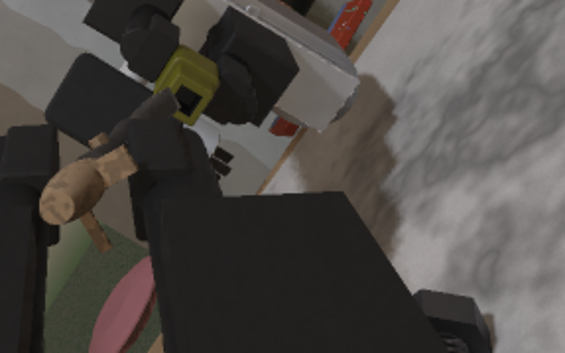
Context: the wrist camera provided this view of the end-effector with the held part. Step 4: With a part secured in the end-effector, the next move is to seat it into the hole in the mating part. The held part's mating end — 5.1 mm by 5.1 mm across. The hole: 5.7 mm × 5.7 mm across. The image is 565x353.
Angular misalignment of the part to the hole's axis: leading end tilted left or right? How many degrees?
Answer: 10° right
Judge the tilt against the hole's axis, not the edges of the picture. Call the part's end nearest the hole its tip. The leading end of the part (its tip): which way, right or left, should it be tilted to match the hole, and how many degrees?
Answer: Left, 10°
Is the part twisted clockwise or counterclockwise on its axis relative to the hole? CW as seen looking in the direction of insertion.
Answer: clockwise
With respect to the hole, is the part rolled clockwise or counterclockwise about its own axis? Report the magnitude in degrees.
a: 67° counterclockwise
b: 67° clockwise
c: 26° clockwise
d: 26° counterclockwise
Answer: c
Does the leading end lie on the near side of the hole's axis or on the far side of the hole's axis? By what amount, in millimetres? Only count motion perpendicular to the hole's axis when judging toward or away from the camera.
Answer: 2 mm to the near side
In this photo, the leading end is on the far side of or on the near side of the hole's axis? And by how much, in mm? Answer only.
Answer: 2 mm to the near side
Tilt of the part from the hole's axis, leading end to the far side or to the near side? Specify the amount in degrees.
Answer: 5° to the far side
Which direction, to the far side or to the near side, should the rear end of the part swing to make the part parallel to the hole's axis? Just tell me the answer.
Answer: far side
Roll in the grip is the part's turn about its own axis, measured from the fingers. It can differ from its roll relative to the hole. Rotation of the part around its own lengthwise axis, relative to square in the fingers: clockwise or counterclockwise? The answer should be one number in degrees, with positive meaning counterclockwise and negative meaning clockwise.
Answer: 30
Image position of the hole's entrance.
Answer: (185, 100)
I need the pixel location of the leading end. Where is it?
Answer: (165, 101)
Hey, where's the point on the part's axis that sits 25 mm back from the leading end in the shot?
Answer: (139, 127)
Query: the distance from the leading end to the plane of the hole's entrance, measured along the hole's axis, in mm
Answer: 8
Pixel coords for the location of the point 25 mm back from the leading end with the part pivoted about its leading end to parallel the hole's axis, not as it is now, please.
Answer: (160, 140)
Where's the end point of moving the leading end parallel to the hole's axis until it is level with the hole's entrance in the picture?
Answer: (166, 91)
